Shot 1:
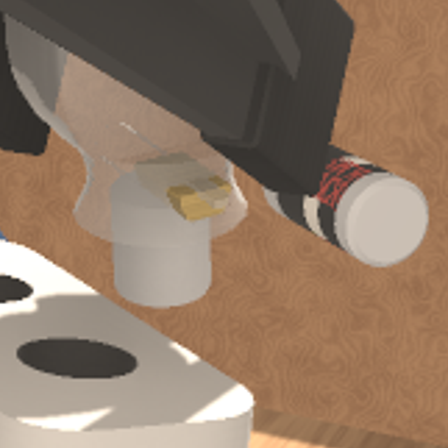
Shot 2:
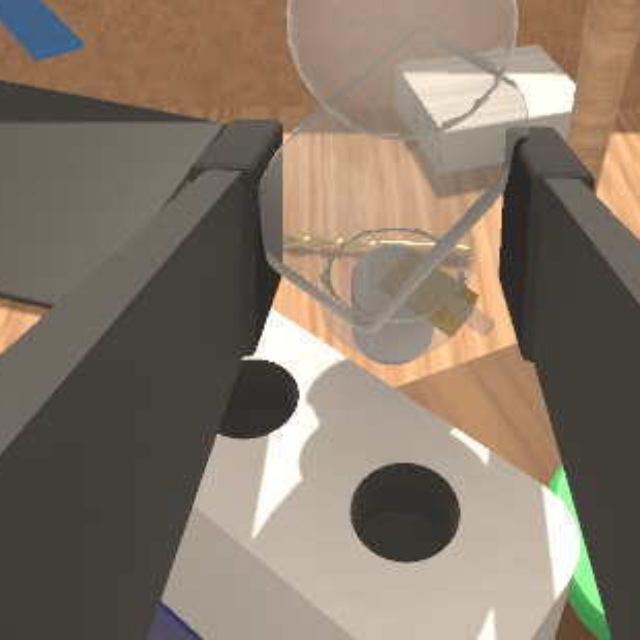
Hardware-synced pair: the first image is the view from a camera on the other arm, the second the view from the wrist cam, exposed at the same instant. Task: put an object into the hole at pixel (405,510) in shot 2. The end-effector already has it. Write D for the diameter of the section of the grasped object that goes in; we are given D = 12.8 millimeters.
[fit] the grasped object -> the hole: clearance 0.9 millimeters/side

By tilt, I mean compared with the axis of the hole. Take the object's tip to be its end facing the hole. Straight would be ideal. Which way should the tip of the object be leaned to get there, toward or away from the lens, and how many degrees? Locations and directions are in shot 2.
Toward the lens, 14°
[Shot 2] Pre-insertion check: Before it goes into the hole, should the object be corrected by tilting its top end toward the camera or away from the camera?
Its top end should be tilted 14° away from the camera.
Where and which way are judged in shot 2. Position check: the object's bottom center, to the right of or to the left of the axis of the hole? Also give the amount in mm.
left, 4 mm
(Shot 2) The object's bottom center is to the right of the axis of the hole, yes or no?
no
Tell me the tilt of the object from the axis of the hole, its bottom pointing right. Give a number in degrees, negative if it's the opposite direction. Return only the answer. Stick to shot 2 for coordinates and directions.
1
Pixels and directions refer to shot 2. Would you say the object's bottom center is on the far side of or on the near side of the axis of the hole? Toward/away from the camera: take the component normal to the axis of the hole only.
far side
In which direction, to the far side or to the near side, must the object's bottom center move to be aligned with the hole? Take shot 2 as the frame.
near side
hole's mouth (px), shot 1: [77, 357]
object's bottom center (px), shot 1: [162, 285]
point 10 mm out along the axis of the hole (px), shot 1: [84, 277]
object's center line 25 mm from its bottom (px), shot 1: [156, 111]
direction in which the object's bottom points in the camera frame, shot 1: [0.09, 0.90, 0.43]
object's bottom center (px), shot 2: [393, 330]
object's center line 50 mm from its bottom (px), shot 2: [399, 116]
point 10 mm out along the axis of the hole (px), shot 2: [410, 464]
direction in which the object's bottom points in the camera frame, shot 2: [-0.05, 0.65, 0.76]
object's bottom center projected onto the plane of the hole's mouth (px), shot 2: [392, 337]
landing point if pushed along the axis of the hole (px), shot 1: [161, 296]
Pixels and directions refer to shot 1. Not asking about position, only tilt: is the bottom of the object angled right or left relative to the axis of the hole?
right
